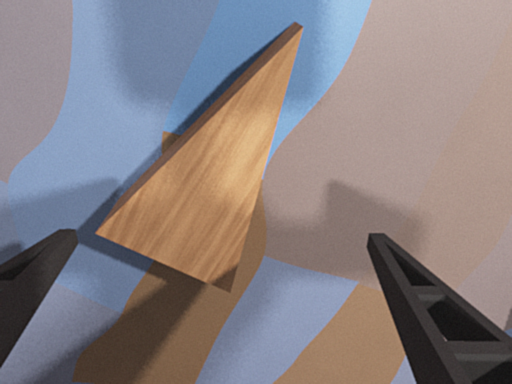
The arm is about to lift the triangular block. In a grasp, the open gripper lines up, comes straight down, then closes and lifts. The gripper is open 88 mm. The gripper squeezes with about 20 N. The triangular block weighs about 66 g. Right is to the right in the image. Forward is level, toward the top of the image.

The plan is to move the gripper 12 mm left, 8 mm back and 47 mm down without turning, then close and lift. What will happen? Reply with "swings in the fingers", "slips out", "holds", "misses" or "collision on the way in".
holds

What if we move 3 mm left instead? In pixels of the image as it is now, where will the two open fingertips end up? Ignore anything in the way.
(67, 236) and (358, 240)

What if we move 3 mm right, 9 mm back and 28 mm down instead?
(120, 216) and (353, 220)
